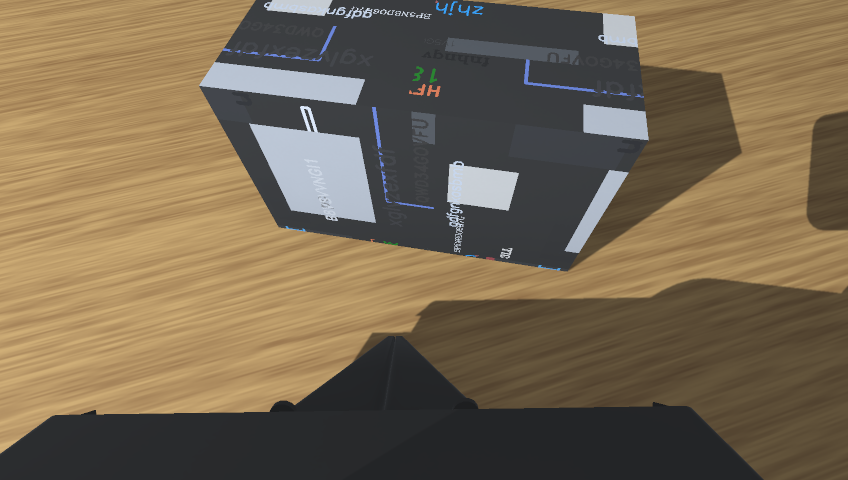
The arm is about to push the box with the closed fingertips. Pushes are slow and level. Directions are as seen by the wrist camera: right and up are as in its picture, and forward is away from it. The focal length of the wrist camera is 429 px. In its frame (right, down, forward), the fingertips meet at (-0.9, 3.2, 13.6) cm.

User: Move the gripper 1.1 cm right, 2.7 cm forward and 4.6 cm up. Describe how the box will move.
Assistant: It slides along with almost no turn.

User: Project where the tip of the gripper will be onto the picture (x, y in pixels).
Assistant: (428, 203)

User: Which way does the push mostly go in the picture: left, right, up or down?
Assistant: up

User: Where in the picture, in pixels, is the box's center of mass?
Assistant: (429, 138)

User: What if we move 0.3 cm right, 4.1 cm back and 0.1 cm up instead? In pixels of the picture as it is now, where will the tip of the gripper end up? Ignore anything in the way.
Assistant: (397, 381)
